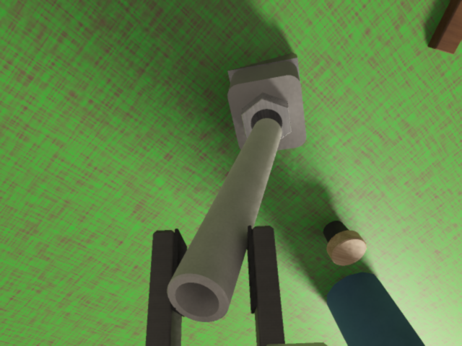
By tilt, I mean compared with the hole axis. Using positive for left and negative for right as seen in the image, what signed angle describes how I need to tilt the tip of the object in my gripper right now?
8°
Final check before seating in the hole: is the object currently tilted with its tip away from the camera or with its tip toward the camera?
It is tilted with its tip 8° away from the camera.
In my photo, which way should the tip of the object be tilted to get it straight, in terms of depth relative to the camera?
Toward the camera
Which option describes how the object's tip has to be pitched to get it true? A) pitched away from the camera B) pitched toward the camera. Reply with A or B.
B
